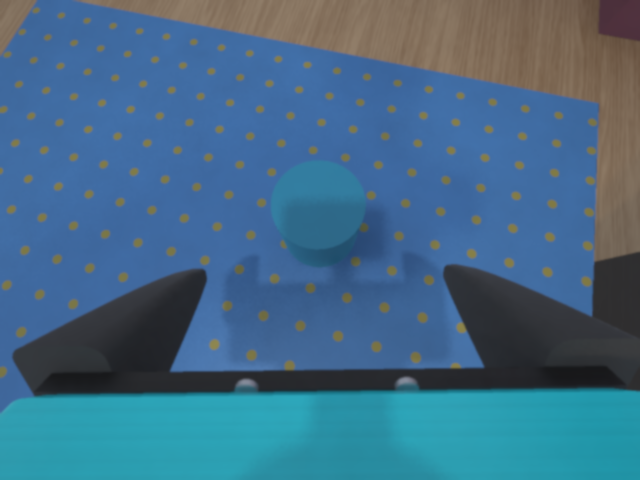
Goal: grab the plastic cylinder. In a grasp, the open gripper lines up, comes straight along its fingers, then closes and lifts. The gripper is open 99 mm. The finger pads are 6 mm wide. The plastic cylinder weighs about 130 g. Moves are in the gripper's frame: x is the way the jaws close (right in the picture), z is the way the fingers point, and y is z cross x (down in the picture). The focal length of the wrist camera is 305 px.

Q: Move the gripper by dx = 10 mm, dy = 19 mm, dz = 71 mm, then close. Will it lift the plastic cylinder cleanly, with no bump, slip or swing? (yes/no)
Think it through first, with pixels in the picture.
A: Open fingertips: [263, 242] and [414, 239]
Their height above the table: 34 mm
Way in: clear.
The fingers overlap it by 20 mm from their tips.
They only catch its edge, so the first finger pushes it aside.
Answer: no
